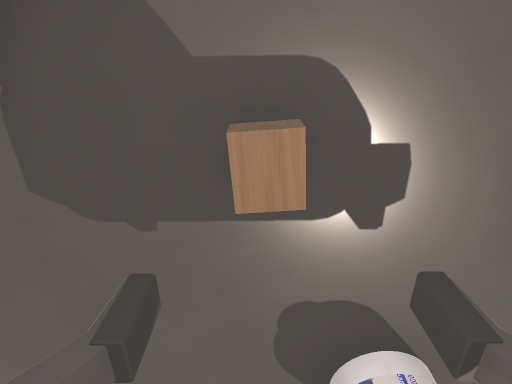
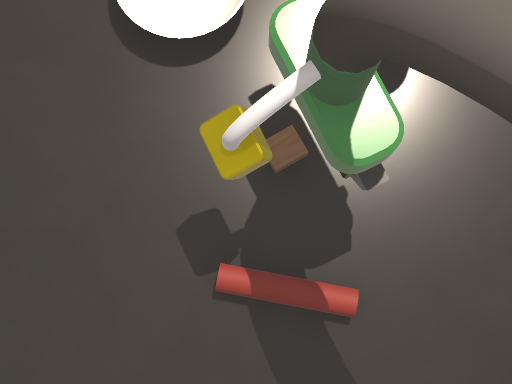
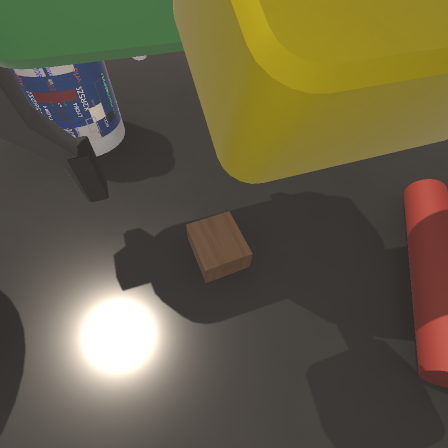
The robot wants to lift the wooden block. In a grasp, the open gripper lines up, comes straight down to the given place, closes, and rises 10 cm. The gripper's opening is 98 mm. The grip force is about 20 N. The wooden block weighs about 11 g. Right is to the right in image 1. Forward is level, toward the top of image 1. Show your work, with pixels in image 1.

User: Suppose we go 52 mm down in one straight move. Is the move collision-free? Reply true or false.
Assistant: Path of the gripper's tip: [285, 290] to [277, 223]
Height above the table: 39 mm to -12 mm
After 40 mm, a finger hits the table at [376, 248].
Answer: false
